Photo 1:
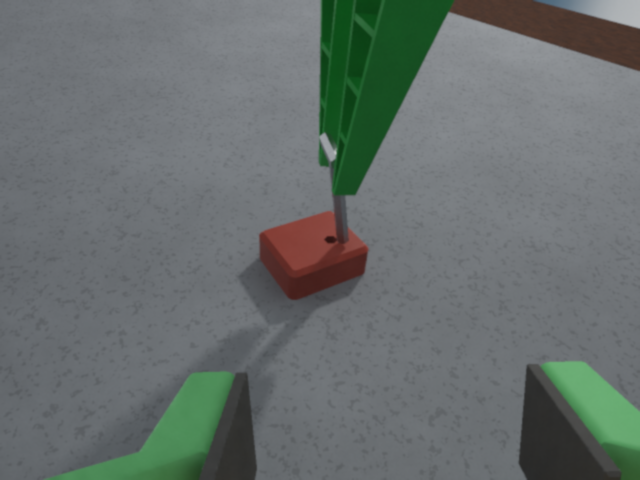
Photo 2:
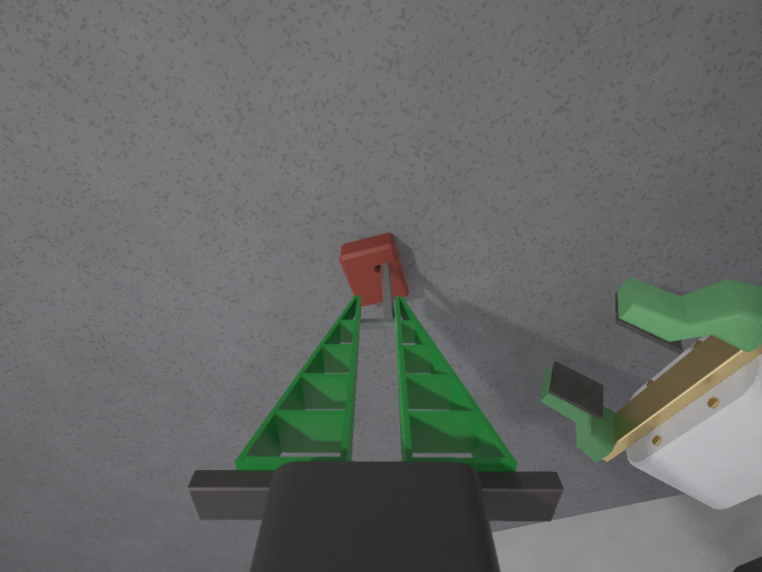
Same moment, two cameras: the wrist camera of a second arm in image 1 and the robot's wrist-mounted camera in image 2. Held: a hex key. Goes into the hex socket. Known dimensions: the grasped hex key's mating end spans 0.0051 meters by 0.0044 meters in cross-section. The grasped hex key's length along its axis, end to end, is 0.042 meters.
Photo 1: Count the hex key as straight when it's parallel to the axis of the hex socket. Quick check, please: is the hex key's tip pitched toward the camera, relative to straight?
No

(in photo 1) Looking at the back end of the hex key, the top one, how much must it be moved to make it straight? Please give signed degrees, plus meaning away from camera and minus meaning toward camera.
+6°

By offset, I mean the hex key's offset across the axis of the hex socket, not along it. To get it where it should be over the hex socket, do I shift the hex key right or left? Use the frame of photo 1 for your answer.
left

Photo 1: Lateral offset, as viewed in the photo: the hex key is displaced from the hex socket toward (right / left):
Right

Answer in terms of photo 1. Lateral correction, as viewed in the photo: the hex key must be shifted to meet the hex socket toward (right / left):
Left

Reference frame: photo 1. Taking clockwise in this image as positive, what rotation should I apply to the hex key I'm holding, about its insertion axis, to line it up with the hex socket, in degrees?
-17°

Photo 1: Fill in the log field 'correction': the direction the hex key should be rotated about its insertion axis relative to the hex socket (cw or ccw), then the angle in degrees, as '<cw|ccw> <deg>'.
ccw 17

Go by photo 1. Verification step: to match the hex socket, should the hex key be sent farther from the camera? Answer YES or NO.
YES

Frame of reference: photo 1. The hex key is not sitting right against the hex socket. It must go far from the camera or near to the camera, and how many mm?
Far from the camera, by 1.8 mm.

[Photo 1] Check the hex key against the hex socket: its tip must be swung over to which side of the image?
Left

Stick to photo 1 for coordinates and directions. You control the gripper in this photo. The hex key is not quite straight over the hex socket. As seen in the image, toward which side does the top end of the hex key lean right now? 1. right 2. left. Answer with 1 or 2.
2

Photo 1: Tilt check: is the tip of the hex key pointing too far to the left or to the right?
right
